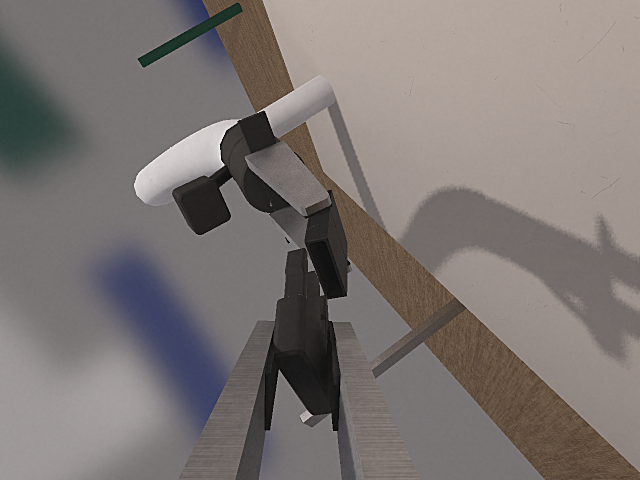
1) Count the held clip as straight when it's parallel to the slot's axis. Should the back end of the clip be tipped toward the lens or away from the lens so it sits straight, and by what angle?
Toward the lens, 4.2°

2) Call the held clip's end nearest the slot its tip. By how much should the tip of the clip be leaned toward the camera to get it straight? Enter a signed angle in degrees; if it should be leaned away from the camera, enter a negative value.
-4.2°

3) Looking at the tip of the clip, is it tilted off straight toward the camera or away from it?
Toward

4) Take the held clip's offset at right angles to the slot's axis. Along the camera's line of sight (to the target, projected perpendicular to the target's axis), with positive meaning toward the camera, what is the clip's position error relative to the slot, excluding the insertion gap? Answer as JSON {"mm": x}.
{"mm": 21}

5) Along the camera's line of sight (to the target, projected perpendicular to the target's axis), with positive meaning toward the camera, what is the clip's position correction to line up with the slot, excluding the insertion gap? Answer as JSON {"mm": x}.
{"mm": -21}

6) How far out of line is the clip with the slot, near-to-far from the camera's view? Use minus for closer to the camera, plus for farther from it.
-21 mm

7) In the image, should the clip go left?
No

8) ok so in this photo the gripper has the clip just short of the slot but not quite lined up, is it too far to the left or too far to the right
too far to the left

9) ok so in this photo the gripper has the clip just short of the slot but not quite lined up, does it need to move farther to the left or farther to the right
farther to the right

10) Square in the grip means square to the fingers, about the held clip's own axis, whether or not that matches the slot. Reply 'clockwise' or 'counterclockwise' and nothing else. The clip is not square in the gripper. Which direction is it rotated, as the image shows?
counterclockwise

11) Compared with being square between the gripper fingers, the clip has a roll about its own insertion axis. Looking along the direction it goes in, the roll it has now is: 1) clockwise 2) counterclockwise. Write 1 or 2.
2

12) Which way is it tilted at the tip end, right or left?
left

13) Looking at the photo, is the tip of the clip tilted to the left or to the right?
To the left.

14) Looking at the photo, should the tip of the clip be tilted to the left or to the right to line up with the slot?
To the right.
